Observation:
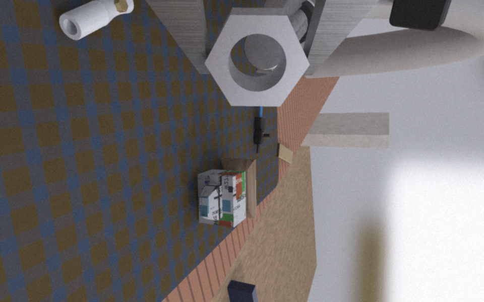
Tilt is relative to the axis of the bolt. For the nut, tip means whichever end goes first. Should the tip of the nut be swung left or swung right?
It should be swung right.

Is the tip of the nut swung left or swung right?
It's swung left.

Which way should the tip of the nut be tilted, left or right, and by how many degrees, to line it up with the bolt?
Right, 16 degrees

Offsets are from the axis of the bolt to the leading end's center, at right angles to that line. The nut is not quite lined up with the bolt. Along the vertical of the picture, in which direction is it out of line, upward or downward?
Upward

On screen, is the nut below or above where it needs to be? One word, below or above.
above

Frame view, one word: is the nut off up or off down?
up
